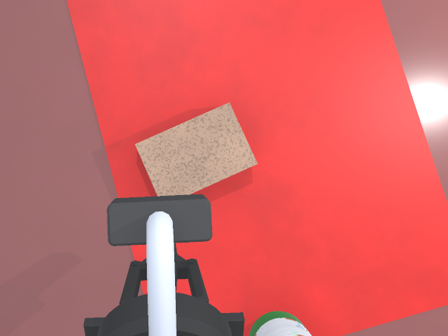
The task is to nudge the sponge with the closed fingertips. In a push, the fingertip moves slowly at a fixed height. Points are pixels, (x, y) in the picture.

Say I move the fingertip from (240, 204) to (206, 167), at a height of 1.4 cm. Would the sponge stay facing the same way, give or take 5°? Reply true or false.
true
